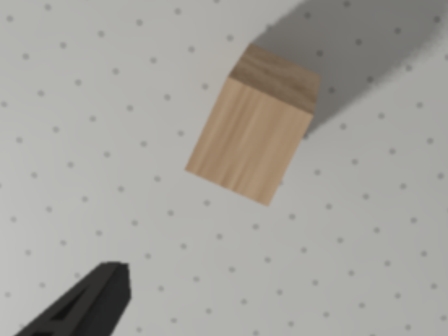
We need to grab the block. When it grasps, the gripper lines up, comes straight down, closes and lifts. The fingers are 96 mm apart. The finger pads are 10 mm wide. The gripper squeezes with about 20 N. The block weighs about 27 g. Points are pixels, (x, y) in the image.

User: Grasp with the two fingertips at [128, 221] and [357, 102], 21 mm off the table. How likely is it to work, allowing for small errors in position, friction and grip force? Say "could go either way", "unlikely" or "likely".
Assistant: unlikely
